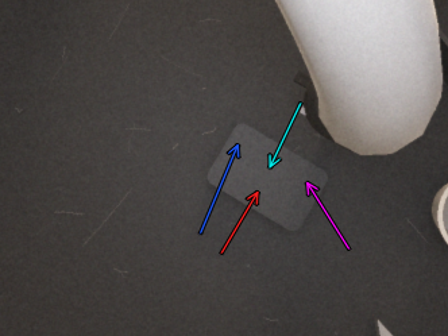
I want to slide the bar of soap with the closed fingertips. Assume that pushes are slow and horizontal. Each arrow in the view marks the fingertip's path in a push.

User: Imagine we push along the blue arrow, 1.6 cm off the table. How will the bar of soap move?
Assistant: It slides, and turns clockwise by about 40° (seen from above).
